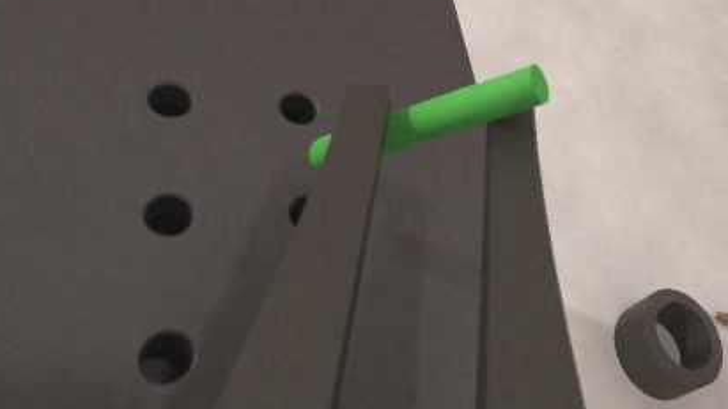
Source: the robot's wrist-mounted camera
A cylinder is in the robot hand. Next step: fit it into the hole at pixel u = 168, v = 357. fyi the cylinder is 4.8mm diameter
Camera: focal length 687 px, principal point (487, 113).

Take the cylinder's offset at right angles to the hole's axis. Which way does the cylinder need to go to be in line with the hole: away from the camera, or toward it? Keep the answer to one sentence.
It needs to go toward the camera.
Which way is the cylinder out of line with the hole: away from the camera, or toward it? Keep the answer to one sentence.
It is out of line away from the camera.
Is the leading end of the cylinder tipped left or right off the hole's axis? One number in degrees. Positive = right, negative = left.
-33.3
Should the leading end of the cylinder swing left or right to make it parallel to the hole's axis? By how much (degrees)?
33.3 degrees right
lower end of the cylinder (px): (314, 158)
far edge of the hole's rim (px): (179, 334)
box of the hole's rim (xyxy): [141, 332, 194, 382]
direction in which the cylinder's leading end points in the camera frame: [-0.86, 0.28, 0.44]
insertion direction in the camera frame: [-0.43, 0.56, 0.70]
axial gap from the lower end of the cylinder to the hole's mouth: 8.6 mm
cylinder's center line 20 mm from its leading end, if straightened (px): (358, 70)
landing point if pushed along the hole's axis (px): (299, 189)
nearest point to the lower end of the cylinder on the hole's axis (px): (176, 332)
